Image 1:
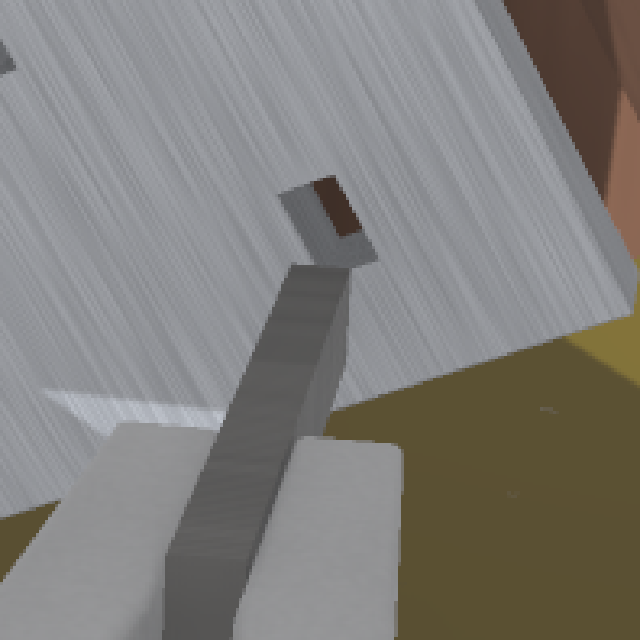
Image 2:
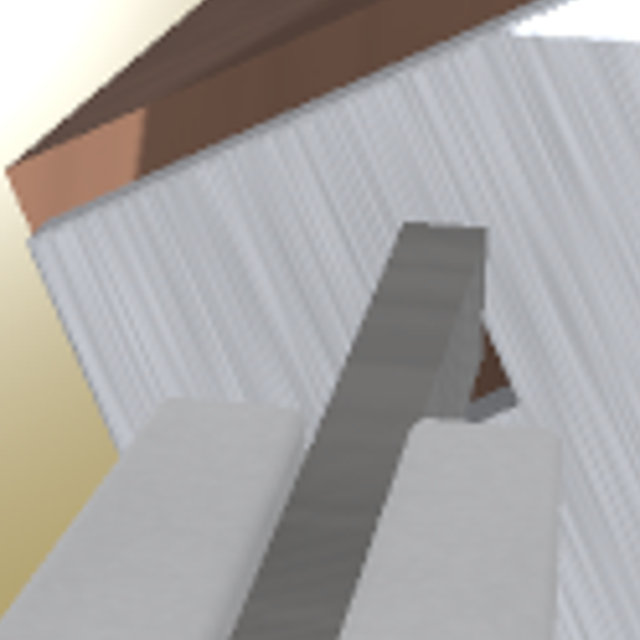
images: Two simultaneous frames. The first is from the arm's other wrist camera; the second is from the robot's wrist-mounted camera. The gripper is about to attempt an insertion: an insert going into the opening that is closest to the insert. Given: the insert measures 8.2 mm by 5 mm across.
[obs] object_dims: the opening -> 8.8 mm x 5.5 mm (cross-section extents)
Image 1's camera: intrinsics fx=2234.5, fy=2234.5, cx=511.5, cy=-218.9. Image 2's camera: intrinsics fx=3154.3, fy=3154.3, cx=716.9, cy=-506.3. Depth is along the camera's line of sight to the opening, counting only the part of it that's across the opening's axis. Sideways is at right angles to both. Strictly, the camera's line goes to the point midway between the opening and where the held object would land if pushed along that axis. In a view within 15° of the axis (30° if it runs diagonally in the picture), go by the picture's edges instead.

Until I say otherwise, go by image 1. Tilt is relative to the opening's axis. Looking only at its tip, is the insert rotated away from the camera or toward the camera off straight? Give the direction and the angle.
Away from the camera, 12.1°
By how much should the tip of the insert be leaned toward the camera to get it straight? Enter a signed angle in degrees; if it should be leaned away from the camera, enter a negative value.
12.1°
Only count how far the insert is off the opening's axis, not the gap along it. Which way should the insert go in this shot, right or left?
It should go left.
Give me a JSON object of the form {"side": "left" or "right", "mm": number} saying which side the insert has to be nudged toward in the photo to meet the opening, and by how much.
{"side": "left", "mm": 2.0}
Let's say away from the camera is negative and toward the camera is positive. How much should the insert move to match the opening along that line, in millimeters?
+4.6 mm
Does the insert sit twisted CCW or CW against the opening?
It sits twisted 27.6° CW.
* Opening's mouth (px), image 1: (328, 227)
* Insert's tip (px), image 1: (318, 313)
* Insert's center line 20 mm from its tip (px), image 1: (279, 417)
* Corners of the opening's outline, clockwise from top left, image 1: (276, 194), (334, 174), (380, 259), (323, 279)
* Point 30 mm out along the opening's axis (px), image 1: (237, 445)
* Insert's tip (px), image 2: (442, 291)
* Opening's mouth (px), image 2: (449, 356)
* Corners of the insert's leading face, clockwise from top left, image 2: (403, 221), (488, 228), (481, 361), (397, 354)
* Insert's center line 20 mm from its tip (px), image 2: (387, 443)
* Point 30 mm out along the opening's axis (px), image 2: (415, 491)
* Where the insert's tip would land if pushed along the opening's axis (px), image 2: (447, 273)
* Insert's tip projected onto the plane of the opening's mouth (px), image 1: (332, 278)
